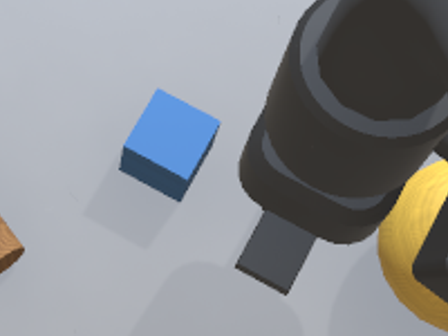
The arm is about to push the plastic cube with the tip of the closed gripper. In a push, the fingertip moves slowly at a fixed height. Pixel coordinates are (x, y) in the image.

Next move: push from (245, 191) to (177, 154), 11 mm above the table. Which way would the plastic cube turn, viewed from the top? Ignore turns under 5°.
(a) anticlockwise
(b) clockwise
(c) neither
c
